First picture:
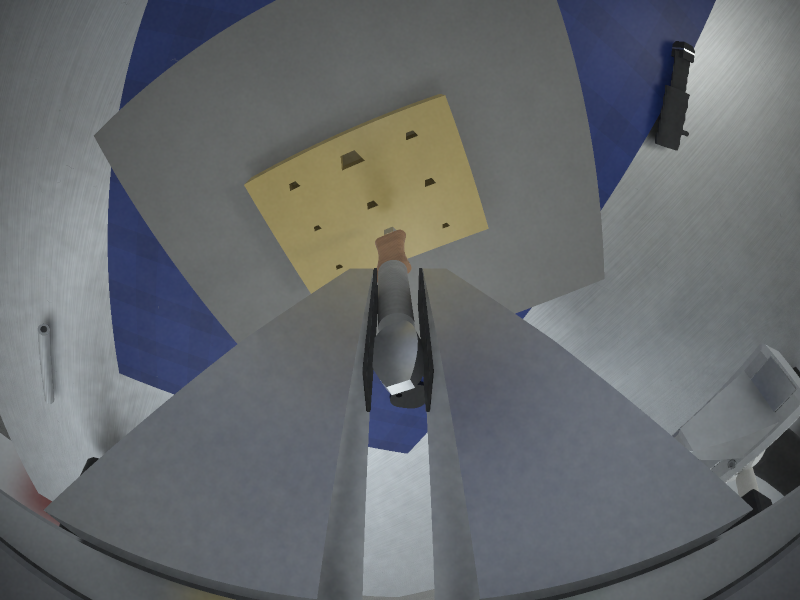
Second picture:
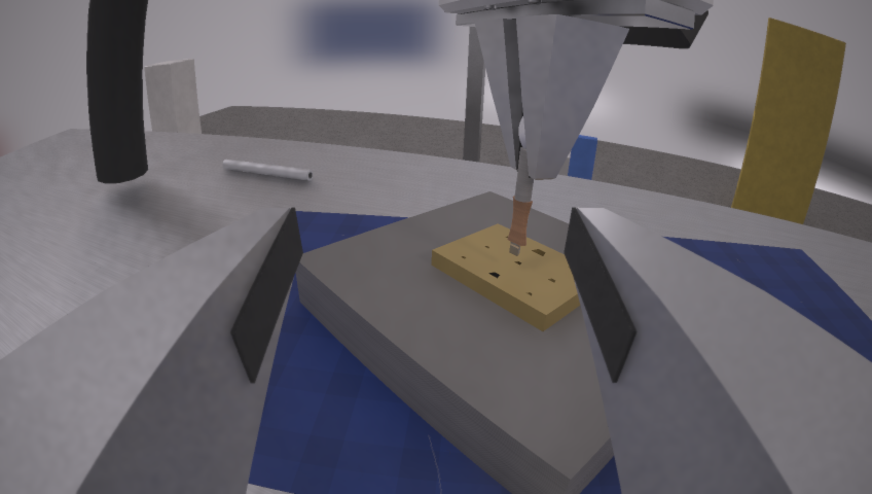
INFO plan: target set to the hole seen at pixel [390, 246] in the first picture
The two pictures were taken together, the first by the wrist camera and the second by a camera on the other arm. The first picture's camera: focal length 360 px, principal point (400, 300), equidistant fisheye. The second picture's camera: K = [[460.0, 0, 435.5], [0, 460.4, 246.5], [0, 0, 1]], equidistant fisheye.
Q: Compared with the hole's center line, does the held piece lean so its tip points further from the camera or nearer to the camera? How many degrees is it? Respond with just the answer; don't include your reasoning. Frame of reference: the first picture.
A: further, 2°
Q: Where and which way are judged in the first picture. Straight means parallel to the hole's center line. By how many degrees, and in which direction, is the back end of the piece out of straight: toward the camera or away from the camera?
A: 2°, toward the camera
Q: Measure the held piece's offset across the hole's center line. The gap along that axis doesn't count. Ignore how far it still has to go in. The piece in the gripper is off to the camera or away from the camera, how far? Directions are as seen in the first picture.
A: To the camera, 9.6 mm.
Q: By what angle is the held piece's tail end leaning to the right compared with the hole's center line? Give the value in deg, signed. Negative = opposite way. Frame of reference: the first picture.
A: -1
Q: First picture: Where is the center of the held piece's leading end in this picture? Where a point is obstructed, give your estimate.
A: (389, 231)
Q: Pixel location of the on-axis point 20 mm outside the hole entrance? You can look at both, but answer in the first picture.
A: (394, 276)
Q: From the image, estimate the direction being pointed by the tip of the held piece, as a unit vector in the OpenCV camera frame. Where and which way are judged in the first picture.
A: [-0.05, -0.55, 0.83]
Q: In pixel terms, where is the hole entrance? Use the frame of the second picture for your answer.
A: (495, 274)
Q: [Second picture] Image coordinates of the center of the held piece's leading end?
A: (515, 253)
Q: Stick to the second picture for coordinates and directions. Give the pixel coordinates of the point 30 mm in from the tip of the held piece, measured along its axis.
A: (523, 190)
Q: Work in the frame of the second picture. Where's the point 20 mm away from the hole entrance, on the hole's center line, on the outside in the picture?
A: (499, 234)
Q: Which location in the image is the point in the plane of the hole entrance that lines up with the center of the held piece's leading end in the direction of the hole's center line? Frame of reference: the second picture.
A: (512, 270)
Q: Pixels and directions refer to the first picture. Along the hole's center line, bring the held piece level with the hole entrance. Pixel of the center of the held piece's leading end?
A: (388, 220)
